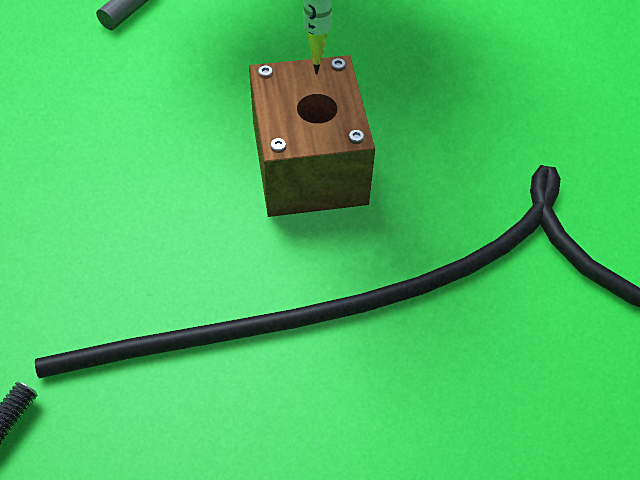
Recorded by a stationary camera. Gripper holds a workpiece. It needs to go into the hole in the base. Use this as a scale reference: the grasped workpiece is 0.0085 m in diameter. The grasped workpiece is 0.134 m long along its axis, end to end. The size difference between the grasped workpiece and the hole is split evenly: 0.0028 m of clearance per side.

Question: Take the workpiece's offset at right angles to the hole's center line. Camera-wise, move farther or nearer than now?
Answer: Farther
